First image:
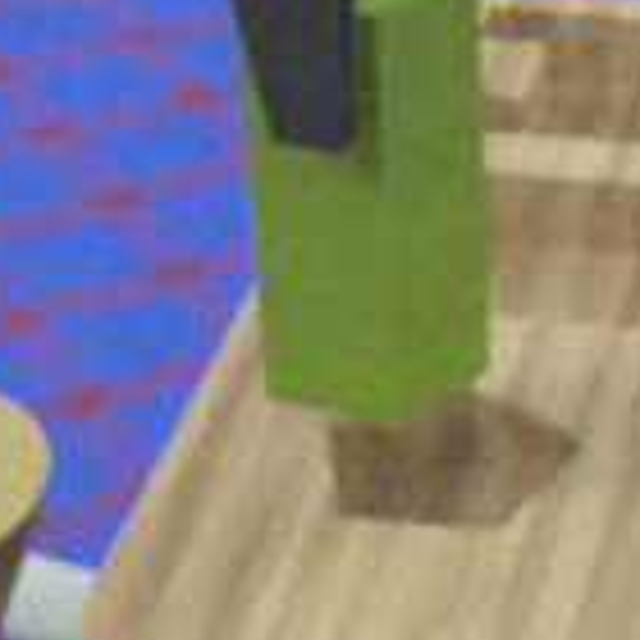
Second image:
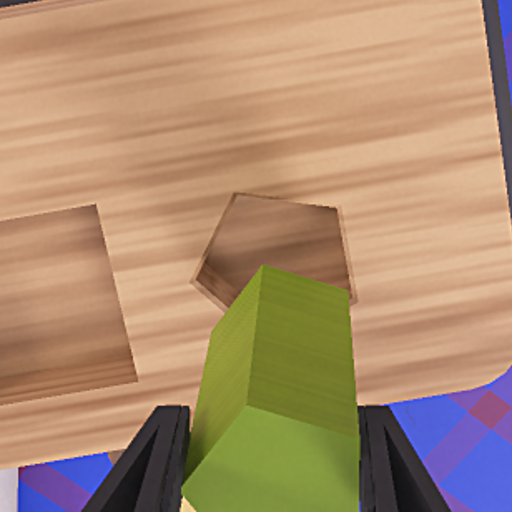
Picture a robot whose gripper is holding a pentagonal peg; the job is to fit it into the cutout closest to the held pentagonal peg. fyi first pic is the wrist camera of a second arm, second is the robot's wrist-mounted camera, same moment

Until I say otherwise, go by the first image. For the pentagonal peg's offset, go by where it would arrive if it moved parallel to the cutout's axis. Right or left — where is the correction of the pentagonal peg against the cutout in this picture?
Right
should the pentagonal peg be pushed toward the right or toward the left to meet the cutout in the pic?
toward the right
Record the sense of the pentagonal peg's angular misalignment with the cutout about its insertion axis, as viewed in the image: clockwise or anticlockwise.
clockwise
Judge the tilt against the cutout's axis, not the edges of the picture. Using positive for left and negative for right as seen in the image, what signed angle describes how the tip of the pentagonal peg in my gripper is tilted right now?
2°
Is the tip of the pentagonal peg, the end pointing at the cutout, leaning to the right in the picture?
No
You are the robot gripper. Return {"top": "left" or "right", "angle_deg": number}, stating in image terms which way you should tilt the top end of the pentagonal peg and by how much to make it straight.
{"top": "left", "angle_deg": 2}
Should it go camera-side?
Yes.
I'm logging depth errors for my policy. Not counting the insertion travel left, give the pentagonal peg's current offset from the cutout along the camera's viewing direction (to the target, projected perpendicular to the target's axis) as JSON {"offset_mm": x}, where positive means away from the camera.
{"offset_mm": 1.6}
